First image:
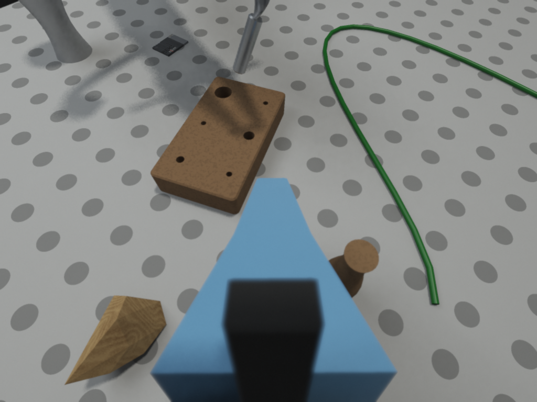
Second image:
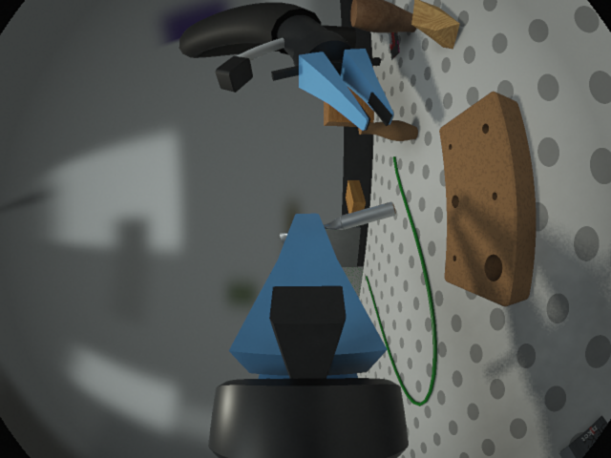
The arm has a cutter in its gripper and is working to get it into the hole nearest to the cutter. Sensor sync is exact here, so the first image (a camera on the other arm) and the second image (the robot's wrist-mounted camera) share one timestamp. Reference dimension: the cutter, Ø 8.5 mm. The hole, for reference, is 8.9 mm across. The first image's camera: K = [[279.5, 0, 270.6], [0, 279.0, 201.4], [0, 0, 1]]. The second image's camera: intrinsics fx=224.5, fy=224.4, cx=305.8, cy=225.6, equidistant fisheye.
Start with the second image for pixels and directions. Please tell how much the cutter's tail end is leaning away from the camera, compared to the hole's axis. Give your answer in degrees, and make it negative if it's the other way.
17
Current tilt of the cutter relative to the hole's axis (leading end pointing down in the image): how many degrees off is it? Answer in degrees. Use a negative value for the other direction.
-16
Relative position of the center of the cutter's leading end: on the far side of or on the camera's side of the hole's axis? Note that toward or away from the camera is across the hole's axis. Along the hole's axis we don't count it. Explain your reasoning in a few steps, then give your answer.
The second image: leading end at [394, 208], hole at [455, 201]
The first image: leading end at [238, 70], hole at [248, 135]
Let g be the gap along the axis, d the offset away from the second image's camera, and s the offset downward in the second image
s ≈ 5.4 mm
In the second image it looks 35.8 mm out along the axis: 0.79 g + 0.61 d - 0.01 s = 35.8
In the first image it looks 40.7 mm out along the axis: 0.68 g - 0.36 d + 0.64 s = 40.7
Solving: g = 51.0 mm, d = -7.2 mm
=> camera's side
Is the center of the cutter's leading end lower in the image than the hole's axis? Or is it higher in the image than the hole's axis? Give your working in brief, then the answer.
Leading end at [394, 208], hole at [455, 201]
Gap along the axis ≈ 50.9 mm
Pushed straight in, it lands at [461, 209]
Its miss has a component of 8.0 px down in the image
Scale that way ≈ 1.48 px/mm
Offset = 8.0 / 1.48 = 5.4 mm
=> lower
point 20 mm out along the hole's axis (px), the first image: [247, 116]
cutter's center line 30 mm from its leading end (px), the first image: [254, 22]
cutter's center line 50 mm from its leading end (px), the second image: [315, 230]
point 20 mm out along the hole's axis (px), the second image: [432, 200]
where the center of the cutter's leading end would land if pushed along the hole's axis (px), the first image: [243, 128]
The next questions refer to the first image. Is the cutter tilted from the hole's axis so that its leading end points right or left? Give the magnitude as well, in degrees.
left, 22 degrees
